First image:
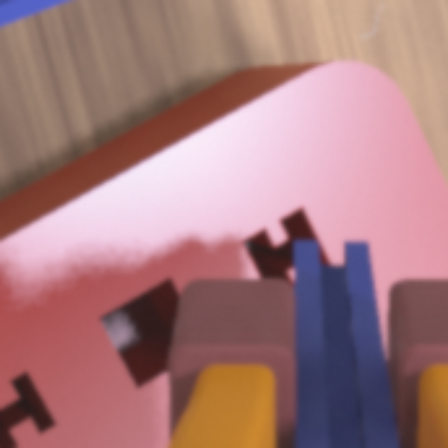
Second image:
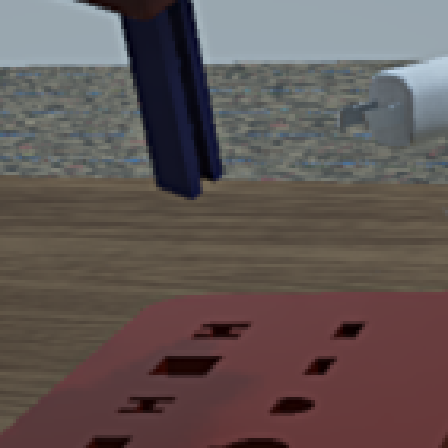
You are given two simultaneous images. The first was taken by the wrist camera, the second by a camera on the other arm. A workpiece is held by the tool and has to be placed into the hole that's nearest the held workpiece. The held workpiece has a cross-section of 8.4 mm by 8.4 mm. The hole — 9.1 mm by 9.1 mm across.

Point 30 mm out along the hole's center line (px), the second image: [204, 160]
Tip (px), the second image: [190, 181]

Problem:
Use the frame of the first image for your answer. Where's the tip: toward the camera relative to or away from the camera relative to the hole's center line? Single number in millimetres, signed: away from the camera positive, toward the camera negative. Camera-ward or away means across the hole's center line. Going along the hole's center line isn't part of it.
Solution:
-3.7

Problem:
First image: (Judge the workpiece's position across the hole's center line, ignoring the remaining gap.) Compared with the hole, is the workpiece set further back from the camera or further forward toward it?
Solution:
Further forward

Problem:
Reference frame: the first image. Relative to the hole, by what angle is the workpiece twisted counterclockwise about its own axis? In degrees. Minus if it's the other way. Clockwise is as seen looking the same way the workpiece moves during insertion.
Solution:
-26
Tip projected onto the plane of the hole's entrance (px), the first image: [259, 256]

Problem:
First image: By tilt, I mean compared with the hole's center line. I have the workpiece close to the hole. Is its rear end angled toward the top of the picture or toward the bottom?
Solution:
Bottom

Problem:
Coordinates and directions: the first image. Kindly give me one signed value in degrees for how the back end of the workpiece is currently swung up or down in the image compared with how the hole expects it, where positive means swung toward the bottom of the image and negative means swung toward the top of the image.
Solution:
+16°
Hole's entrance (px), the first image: [288, 255]
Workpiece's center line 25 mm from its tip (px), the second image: [163, 47]
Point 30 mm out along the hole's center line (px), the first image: [371, 277]

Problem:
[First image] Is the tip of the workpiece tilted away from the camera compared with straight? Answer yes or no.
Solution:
yes

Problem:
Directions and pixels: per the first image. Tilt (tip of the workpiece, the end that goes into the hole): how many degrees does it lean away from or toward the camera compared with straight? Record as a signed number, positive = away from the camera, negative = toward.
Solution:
15°
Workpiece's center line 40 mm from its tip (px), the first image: [340, 404]
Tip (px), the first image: [331, 276]
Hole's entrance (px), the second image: [220, 330]
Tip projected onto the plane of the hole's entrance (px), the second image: [205, 336]
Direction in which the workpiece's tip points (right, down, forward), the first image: [0.00, -0.31, 0.95]

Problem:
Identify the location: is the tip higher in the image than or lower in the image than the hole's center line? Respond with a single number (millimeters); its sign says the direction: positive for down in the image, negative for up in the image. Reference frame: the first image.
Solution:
1.1

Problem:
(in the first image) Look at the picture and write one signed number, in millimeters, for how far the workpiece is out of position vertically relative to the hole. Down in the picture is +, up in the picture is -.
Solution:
+1.1 mm
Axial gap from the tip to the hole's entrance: 27.3 mm
